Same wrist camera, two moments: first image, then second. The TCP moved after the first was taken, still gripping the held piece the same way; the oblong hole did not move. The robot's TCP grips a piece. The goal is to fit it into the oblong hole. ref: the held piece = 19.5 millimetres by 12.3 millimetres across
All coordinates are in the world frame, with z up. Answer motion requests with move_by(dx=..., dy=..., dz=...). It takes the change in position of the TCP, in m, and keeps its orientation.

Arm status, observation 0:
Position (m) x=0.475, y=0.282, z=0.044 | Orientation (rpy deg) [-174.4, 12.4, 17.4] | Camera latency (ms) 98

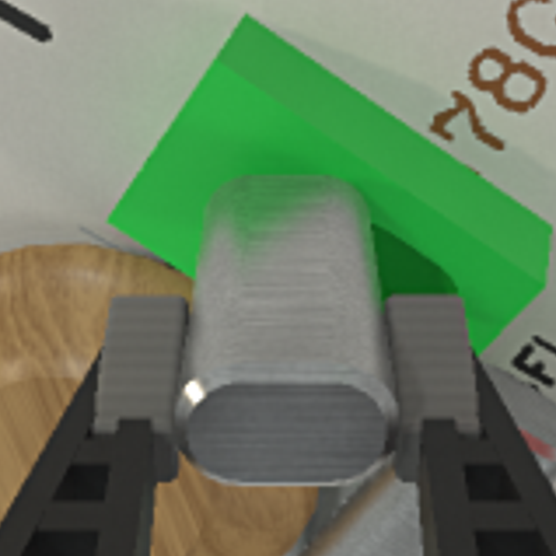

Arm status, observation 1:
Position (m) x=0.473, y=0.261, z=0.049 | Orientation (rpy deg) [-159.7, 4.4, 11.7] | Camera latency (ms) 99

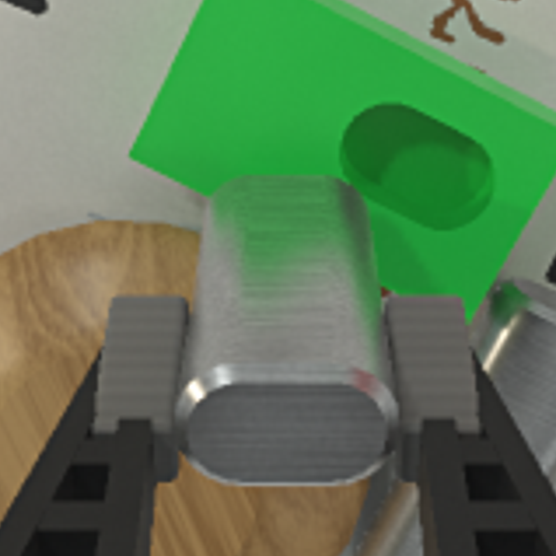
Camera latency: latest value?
99 ms
